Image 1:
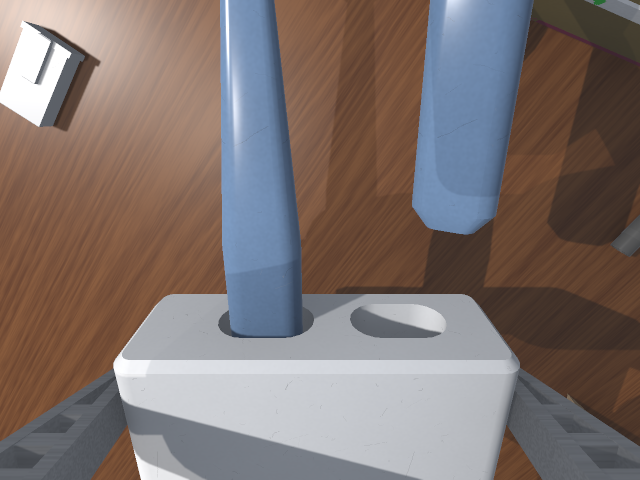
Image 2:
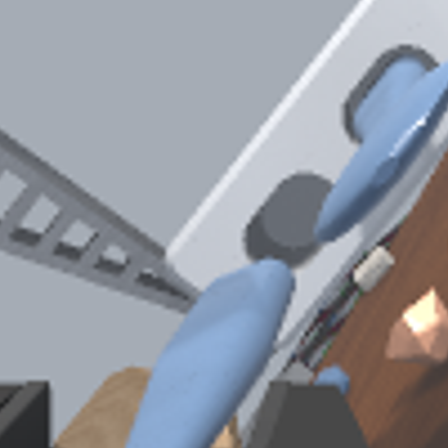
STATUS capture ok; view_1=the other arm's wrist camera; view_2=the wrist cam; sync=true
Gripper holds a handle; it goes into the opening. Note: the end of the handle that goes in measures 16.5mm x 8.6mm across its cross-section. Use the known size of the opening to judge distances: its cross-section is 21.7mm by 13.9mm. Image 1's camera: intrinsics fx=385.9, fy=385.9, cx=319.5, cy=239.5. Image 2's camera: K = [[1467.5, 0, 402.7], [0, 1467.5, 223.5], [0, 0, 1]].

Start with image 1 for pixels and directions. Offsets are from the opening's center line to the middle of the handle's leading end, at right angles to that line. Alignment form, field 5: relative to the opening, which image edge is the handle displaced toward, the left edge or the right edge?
Right edge

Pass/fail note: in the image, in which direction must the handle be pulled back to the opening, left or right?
Left

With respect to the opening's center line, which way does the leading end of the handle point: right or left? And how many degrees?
0°

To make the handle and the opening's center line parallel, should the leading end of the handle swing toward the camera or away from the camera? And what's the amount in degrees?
0°

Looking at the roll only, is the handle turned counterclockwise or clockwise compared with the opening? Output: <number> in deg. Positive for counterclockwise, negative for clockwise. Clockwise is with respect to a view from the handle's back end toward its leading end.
-29

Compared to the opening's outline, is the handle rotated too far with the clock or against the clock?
with

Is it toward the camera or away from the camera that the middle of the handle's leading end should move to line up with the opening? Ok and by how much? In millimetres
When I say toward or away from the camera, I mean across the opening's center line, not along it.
Toward, 3 mm

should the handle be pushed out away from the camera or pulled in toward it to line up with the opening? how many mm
pulled in toward the camera, 3 mm
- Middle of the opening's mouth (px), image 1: [397, 319]
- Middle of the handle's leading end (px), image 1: [449, 227]
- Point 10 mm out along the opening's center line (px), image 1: [401, 280]
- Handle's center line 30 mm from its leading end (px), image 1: [470, 70]
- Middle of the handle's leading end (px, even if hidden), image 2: [251, 287]
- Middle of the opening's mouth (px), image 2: [293, 225]
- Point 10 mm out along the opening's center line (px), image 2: [289, 234]
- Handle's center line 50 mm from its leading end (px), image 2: [215, 357]
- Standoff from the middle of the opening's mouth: 22 mm
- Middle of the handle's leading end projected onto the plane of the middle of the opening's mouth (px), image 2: [263, 264]
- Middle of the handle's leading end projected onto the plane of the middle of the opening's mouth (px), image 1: [437, 319]
